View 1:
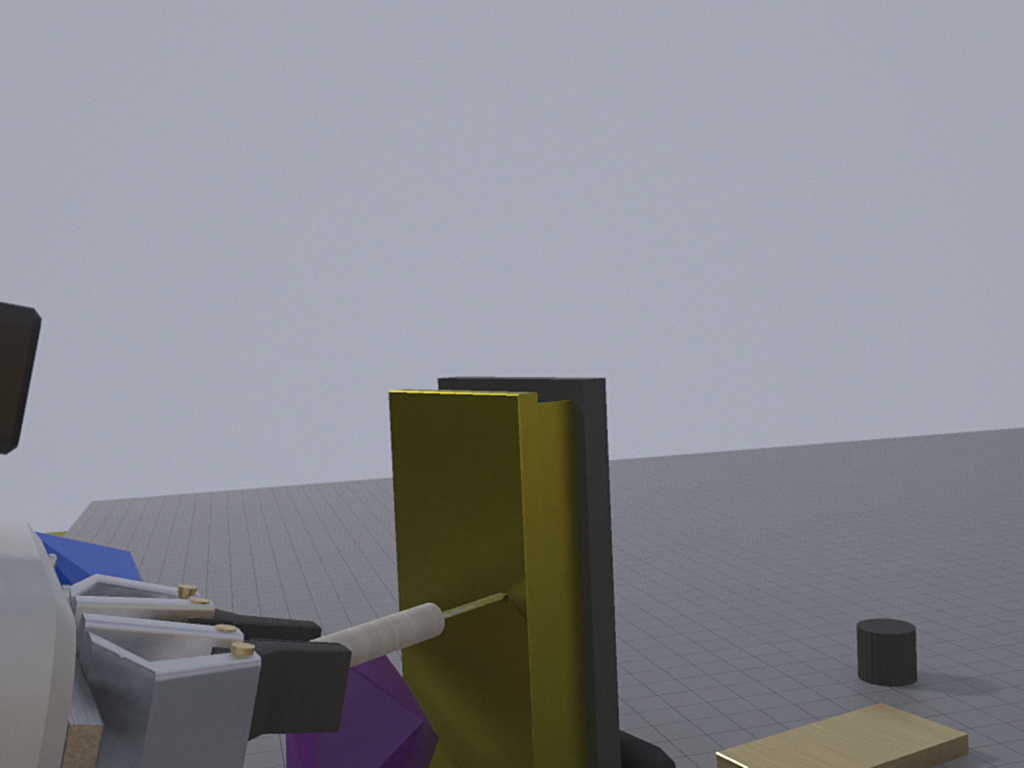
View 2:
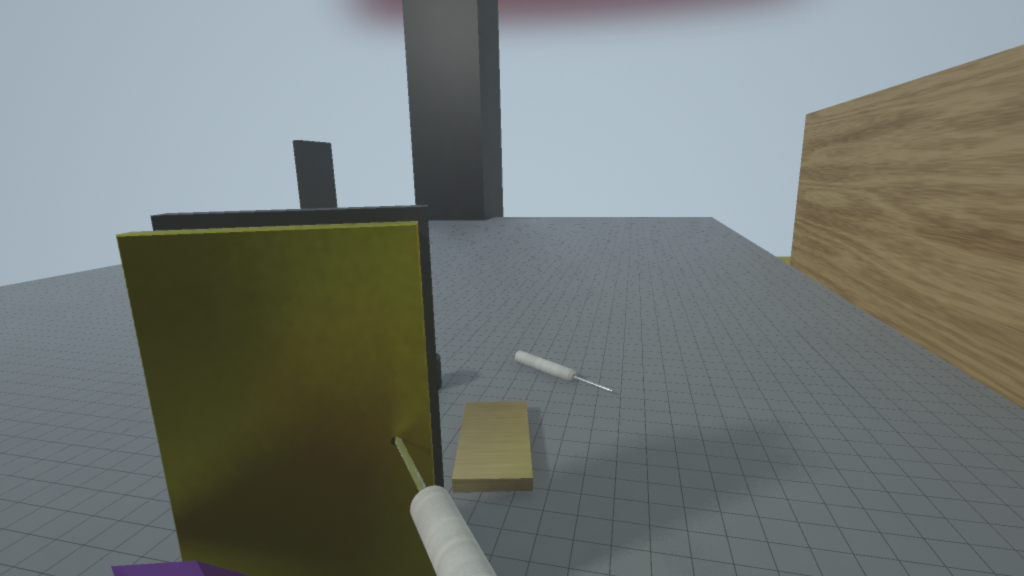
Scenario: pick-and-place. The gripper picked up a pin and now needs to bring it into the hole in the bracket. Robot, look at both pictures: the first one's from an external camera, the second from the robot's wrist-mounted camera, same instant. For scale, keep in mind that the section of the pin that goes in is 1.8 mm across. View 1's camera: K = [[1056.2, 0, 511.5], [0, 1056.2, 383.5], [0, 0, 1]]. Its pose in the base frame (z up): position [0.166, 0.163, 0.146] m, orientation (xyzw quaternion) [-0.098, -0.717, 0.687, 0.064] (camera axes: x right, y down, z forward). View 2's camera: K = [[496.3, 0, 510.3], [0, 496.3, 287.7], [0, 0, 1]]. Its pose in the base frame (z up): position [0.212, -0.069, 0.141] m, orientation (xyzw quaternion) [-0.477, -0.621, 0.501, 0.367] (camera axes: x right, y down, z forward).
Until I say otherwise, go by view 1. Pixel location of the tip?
[506, 594]
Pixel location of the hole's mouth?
[505, 598]
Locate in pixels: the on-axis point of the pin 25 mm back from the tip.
[452, 612]
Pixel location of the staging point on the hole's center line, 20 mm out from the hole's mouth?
[450, 612]
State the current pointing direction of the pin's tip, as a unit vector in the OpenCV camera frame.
[0.58, -0.04, 0.81]
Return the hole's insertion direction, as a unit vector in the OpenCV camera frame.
[0.78, -0.06, 0.62]
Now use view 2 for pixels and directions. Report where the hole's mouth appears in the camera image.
[395, 441]
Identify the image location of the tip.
[396, 436]
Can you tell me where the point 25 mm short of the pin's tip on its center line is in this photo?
[419, 483]
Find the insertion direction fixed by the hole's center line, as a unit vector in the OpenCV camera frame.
[-0.17, -0.22, 0.96]
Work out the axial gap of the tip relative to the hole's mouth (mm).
0.2
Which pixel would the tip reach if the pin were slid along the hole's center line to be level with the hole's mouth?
[396, 436]
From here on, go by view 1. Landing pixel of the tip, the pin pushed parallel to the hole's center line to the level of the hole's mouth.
[506, 594]
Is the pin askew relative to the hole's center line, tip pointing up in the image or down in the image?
Up
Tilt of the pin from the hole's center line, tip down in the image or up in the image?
Up
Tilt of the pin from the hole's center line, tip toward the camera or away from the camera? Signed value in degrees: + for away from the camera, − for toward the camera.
+15
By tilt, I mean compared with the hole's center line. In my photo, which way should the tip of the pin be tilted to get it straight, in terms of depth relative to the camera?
Toward the camera
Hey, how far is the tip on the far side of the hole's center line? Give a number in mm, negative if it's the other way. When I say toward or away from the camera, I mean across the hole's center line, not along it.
-0.8
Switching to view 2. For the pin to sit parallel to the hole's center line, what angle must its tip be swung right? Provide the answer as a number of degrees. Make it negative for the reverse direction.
+15
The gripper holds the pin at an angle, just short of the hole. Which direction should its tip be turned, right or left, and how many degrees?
Right, 15 degrees
